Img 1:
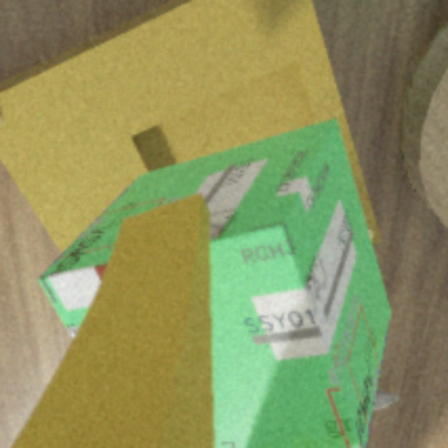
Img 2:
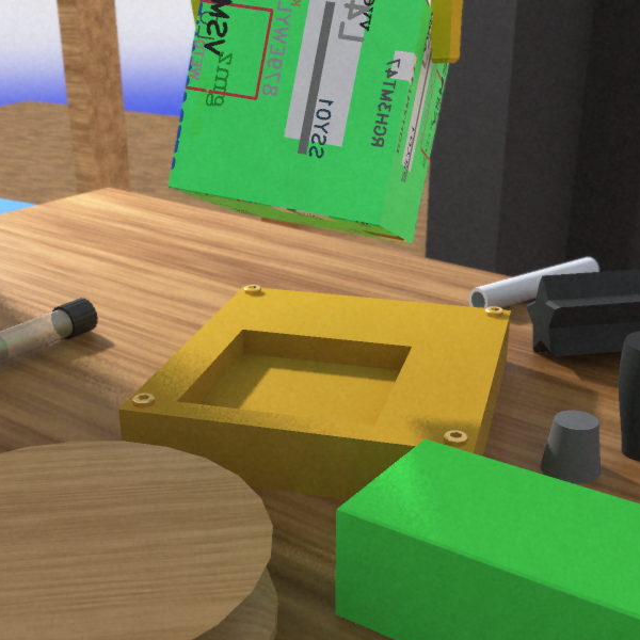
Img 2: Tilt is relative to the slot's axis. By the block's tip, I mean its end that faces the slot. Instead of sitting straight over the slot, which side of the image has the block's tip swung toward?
Left
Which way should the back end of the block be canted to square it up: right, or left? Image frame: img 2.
It should be canted left.
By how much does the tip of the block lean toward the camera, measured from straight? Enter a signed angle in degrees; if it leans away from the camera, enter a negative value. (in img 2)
19°
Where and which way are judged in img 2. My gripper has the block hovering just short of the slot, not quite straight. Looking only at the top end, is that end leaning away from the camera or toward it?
Away from the camera.
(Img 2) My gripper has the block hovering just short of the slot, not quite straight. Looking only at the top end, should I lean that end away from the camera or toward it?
Toward the camera.
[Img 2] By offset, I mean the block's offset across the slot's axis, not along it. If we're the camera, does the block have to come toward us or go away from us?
away from us
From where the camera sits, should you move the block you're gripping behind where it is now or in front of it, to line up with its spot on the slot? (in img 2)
Behind
